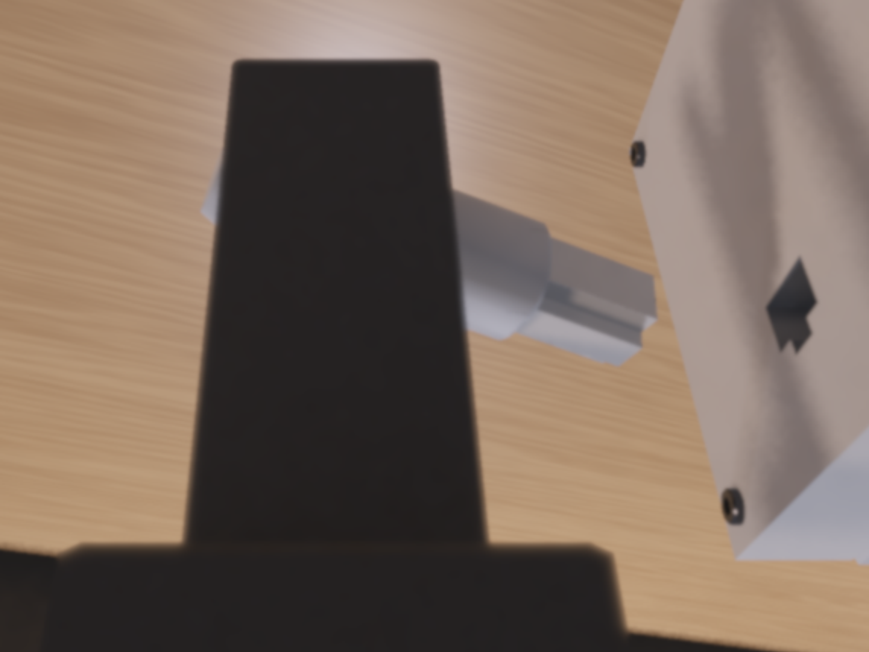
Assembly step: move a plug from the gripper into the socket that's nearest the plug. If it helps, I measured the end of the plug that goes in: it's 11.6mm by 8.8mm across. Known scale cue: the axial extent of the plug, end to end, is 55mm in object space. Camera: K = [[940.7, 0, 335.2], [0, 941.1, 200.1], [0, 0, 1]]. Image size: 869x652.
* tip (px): x=629, y=320
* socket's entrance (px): x=790, y=305
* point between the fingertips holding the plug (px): x=335, y=168
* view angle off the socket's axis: 64 degrees
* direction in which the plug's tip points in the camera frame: [0.92, 0.34, 0.18]
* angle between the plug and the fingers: 99 degrees
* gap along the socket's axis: 0.0190 m
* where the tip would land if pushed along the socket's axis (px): x=780, y=320

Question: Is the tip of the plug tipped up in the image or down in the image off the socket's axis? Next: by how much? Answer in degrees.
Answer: down, 18 degrees

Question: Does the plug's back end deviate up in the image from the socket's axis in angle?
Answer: yes

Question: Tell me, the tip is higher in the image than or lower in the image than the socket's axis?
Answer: lower

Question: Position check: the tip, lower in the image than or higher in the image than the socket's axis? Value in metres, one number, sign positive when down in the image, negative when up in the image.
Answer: 0.0019

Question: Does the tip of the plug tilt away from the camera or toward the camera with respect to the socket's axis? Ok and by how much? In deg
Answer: away, 13 degrees

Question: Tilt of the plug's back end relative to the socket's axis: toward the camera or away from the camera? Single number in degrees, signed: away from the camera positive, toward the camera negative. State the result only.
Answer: -13

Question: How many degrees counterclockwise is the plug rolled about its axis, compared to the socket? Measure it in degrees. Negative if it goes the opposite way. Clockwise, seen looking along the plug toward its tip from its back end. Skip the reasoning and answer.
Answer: 1

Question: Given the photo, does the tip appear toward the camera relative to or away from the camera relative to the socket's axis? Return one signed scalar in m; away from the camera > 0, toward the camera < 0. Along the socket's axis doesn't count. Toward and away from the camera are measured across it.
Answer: 0.0028

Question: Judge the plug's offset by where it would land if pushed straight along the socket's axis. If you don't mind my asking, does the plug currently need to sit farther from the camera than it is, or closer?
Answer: closer
